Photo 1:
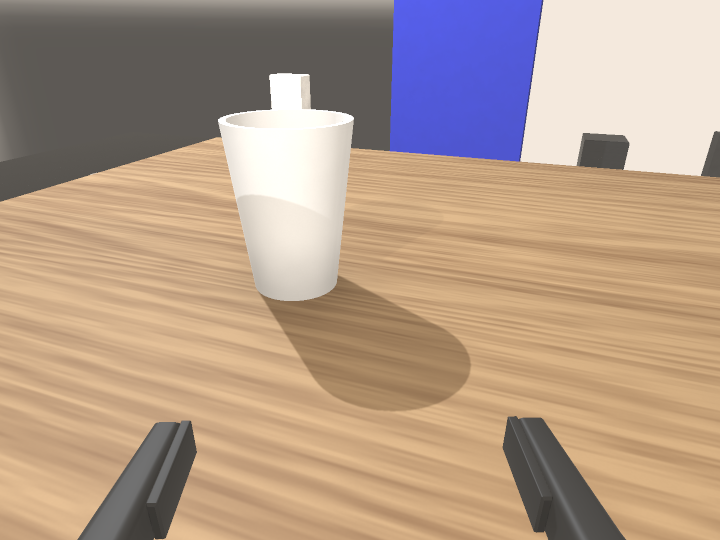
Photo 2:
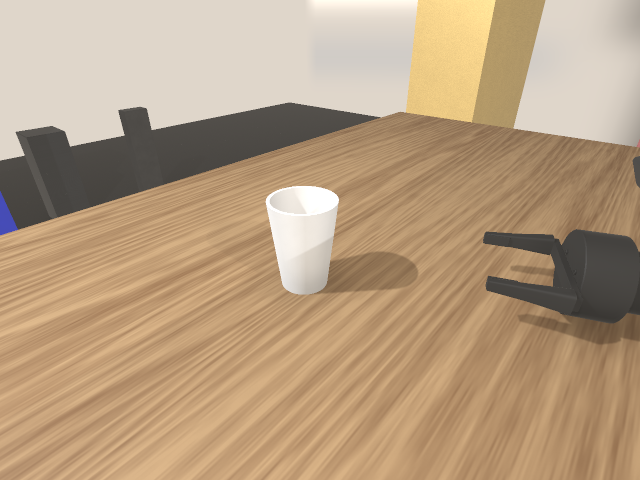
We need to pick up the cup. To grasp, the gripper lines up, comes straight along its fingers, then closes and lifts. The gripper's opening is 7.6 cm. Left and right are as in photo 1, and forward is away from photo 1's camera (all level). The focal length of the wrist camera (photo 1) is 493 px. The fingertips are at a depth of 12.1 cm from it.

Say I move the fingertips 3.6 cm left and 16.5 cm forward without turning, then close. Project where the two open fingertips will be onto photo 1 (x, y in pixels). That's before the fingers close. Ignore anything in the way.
[220, 213] and [359, 212]

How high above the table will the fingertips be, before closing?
4.6 cm

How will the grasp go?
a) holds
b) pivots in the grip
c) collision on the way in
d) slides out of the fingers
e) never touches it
a
